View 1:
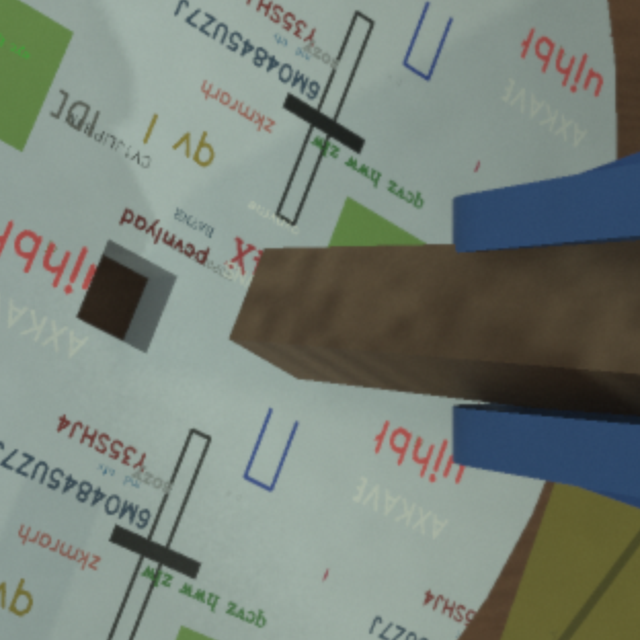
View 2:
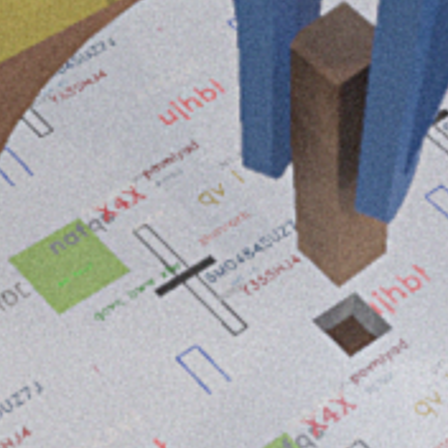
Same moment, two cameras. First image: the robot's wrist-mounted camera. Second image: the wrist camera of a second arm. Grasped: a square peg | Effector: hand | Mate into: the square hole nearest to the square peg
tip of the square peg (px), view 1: (281, 314)
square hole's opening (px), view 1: (127, 296)
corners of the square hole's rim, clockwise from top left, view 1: (108, 239), (177, 276), (146, 353), (75, 317)
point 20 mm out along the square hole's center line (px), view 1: (235, 290)
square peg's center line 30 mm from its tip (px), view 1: (596, 330)
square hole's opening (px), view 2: (352, 324)
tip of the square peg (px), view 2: (341, 250)
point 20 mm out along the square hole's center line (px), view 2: (365, 242)
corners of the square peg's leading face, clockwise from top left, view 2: (296, 249), (344, 213), (386, 252), (338, 288)
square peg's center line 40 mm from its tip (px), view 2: (340, 49)
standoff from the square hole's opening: 21.2 mm
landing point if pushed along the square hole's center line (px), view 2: (329, 337)
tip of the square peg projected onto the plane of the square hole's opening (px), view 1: (160, 316)
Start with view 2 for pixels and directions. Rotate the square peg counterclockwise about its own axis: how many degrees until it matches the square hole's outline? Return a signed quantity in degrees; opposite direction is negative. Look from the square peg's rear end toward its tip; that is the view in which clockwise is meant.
0
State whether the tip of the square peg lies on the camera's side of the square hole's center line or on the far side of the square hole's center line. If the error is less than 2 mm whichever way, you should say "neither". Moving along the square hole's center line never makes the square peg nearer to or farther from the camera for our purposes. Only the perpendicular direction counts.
camera's side
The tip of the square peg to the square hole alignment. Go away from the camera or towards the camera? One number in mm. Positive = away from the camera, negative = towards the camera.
3.2
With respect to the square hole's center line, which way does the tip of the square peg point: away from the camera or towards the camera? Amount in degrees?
away, 5°
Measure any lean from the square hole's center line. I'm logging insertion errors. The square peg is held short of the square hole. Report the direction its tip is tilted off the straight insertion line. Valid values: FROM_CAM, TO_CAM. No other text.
FROM_CAM
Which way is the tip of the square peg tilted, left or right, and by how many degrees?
Right, 5 degrees
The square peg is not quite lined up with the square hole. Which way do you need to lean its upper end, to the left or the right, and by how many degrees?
To the right, 5°
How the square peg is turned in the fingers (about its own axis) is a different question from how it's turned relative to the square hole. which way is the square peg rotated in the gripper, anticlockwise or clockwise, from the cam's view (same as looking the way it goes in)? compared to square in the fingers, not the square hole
clockwise
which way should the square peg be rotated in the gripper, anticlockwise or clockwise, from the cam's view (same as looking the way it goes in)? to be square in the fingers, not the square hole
anticlockwise
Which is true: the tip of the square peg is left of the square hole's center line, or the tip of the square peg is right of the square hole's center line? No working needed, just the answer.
left
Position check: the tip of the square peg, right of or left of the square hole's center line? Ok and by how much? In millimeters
left, 3.2 mm
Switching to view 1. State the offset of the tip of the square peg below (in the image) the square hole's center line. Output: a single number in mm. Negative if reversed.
2.3
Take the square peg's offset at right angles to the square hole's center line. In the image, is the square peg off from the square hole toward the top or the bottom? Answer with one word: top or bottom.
bottom
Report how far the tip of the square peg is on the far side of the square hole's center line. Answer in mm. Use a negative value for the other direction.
3.9
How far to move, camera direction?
3.9 mm toward the camera.
